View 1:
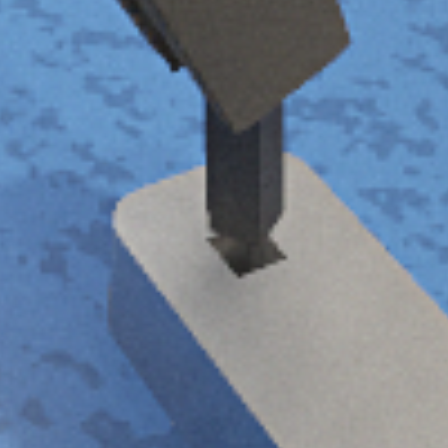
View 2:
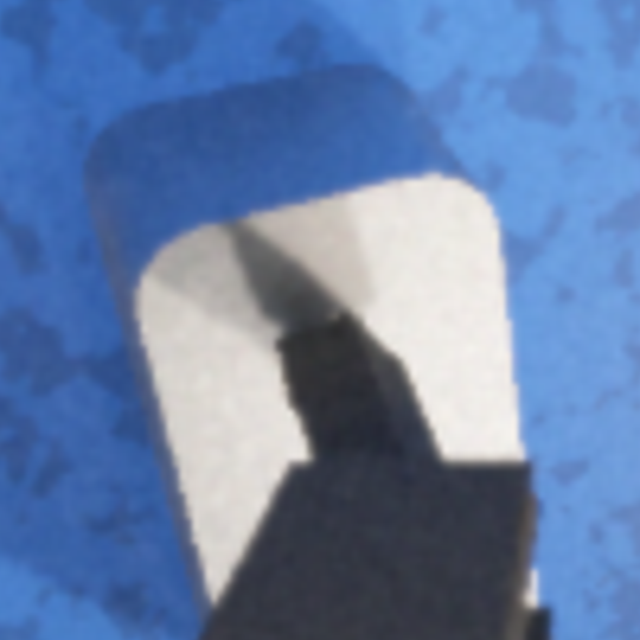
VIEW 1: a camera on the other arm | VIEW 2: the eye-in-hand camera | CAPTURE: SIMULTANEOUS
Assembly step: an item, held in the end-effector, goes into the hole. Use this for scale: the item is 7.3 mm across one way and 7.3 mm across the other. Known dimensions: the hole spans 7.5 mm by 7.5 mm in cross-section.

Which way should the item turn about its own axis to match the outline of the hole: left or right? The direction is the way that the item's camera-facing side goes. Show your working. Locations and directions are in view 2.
Across its leading end, its midline runs from (307, 388) to (376, 334)
Matched to the hole, that would run from (297, 370) to (386, 352)
So it's rolled about 31° left
So: right

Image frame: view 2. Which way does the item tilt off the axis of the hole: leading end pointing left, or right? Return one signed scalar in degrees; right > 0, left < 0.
4

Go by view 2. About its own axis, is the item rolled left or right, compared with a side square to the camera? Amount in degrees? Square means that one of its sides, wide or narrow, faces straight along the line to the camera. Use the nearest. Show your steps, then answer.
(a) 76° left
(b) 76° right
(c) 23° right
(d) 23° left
Across its leading end, its midline runs from (307, 388) to (376, 334)
Square to the camera, that would run from (299, 376) to (384, 347)
So it's rolled about 23° left
So: d

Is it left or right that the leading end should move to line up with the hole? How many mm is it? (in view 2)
1.3 mm left

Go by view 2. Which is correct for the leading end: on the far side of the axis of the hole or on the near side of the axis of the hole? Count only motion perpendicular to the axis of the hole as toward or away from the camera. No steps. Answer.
near side

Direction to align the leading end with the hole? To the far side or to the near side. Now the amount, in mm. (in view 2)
1.6 mm to the far side

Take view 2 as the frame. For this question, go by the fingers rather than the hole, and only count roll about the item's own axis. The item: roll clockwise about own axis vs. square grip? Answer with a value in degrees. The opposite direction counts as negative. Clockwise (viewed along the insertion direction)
-31

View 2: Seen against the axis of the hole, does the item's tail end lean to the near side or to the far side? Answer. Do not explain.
near side
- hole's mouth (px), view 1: (246, 248)
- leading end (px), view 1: (246, 222)
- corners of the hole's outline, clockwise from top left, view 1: (205, 238), (255, 219), (287, 258), (237, 277)
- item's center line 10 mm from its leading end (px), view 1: (245, 165)
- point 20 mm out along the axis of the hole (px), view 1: (263, 133)
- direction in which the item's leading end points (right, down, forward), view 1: [0.10, 0.78, 0.61]
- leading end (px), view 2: (342, 361)
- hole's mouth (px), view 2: (325, 363)
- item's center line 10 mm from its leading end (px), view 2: (367, 427)
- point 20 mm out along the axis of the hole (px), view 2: (400, 507)
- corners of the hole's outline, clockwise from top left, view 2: (273, 338), (363, 315), (375, 388), (288, 411)
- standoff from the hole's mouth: 2.7 mm
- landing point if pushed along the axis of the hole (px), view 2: (332, 343)
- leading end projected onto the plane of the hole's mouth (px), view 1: (244, 236)

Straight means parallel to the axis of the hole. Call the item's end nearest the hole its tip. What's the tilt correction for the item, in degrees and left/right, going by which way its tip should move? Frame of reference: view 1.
6° left

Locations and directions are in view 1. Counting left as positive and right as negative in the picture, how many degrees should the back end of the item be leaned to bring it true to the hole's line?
-6°
